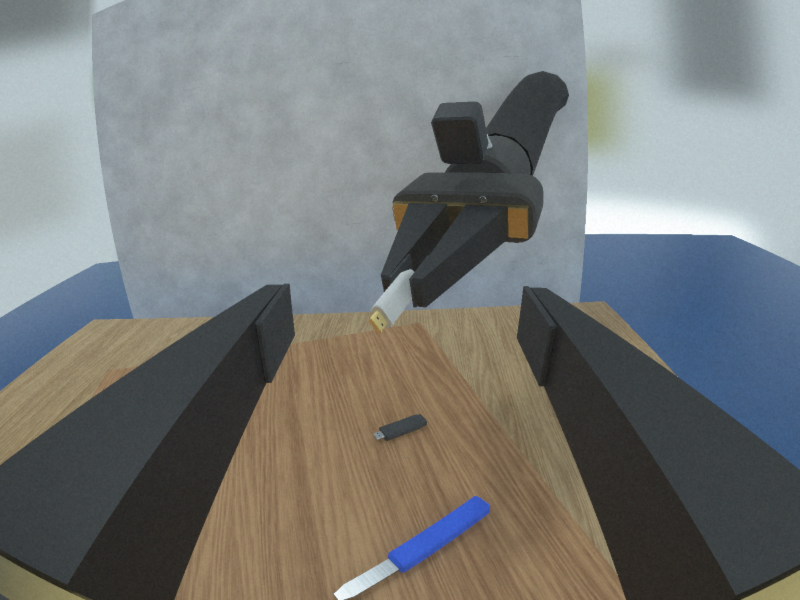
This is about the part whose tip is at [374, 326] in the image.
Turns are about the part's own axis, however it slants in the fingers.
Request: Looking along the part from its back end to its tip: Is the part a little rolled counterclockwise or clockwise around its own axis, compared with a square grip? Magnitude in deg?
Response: clockwise, 27.4 degrees
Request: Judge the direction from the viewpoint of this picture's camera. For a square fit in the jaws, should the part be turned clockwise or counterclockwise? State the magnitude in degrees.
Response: clockwise, 27.4 degrees
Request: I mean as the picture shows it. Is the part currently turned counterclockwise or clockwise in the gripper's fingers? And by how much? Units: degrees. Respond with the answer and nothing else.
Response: counterclockwise, 27.4 degrees
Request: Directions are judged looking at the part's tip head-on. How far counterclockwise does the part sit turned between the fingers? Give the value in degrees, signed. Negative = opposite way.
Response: +27.4
